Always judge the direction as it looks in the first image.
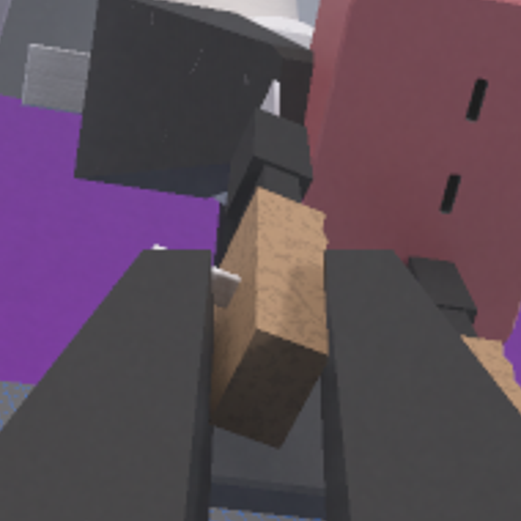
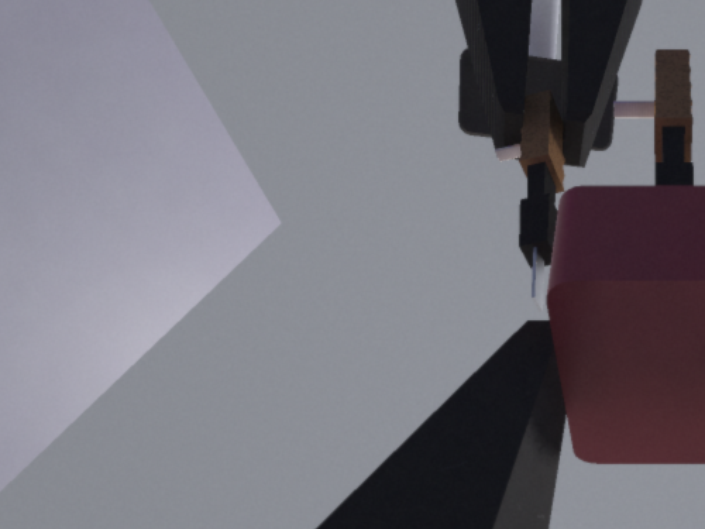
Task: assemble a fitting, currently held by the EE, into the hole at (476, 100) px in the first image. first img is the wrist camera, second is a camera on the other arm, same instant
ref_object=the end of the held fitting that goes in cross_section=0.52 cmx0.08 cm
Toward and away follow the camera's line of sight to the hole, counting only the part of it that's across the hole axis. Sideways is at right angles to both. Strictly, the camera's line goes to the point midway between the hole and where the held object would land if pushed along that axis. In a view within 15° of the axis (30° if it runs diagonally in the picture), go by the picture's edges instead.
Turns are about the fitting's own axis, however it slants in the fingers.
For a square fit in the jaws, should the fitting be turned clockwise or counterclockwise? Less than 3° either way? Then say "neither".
counterclockwise
